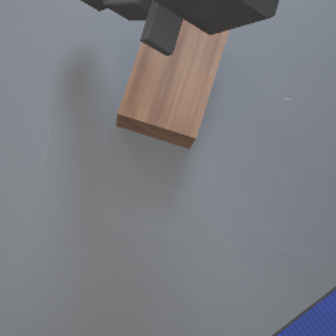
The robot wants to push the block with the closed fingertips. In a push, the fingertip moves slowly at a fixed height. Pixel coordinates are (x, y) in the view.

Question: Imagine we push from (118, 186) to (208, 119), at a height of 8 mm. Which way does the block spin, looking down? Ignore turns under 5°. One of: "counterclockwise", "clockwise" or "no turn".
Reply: counterclockwise
